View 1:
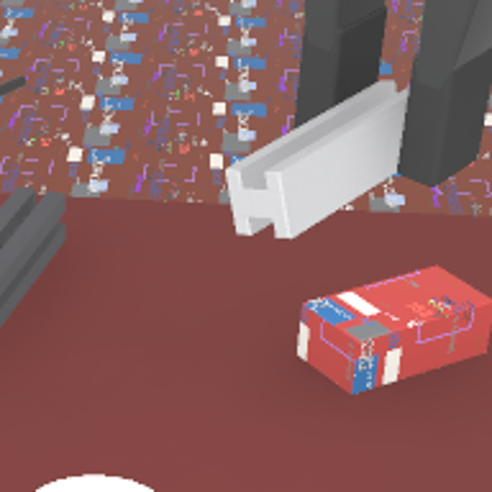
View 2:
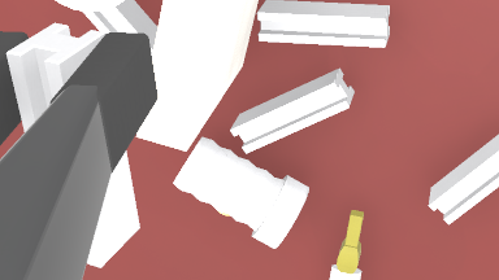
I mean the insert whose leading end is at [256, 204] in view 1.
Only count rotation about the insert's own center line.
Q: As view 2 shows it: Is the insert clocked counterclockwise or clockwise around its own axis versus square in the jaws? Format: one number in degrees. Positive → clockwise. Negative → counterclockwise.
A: 18

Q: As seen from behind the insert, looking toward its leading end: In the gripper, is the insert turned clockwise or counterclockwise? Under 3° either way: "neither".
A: Clockwise

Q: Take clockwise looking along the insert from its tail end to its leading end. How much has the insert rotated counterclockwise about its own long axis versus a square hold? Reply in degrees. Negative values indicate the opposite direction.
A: -18
